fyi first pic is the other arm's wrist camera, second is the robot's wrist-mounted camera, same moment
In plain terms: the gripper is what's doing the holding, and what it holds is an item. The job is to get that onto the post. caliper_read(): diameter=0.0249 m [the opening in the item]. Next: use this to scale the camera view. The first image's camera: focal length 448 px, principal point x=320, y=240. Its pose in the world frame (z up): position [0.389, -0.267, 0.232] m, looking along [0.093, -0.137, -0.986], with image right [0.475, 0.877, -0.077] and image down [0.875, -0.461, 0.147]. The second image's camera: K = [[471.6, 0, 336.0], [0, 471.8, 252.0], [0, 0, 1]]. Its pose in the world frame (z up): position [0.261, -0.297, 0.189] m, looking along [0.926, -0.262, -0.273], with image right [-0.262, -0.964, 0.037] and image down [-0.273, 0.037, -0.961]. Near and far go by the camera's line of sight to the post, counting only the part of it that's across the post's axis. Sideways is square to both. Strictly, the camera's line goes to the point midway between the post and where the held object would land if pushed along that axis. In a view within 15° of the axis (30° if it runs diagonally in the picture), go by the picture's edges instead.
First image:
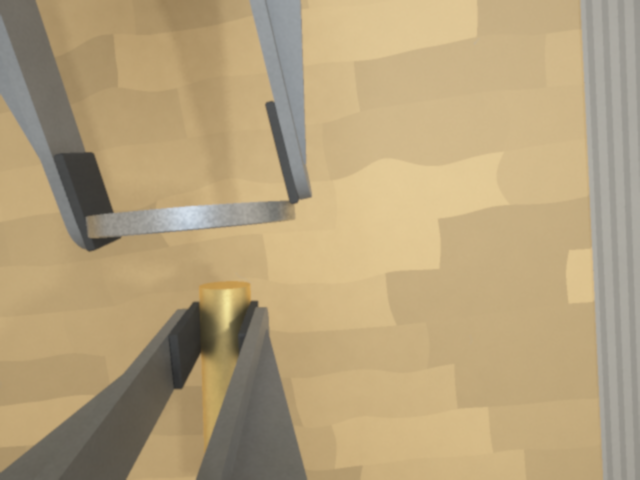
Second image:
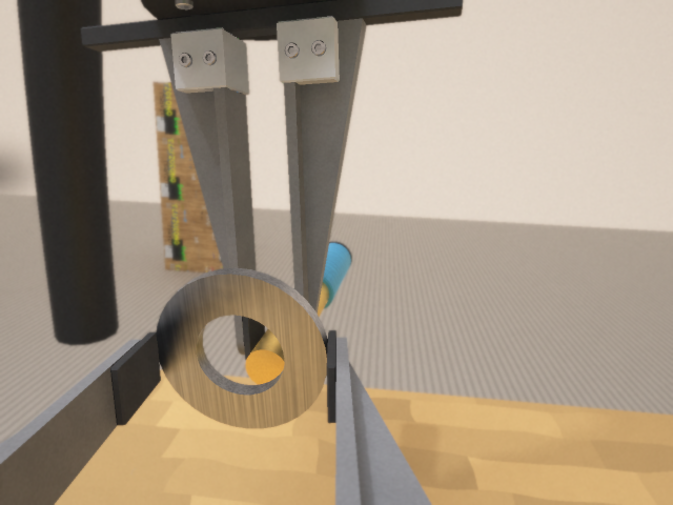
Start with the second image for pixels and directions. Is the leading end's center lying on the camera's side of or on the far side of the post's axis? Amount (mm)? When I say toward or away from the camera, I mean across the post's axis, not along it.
camera's side, 16.4 mm
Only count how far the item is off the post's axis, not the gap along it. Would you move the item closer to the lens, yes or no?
No
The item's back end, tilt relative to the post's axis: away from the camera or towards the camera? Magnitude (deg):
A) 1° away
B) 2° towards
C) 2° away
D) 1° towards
B
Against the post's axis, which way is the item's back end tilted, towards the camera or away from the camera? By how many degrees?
towards, 2°
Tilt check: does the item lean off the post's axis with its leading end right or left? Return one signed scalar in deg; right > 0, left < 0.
-3
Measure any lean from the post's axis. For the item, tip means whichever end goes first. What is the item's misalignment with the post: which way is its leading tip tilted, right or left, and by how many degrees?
Left, 3 degrees
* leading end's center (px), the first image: x=198, y=228
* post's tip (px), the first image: x=225, y=285
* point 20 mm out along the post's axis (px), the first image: x=223, y=215
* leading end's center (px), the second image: x=245, y=347
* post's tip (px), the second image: x=266, y=369
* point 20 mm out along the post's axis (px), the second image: x=242, y=408
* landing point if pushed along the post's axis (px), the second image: x=266, y=318
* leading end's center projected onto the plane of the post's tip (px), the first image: x=200, y=297
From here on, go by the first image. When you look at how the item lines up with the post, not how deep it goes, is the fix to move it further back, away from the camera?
Yes
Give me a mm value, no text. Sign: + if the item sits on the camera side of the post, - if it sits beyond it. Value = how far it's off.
17.6
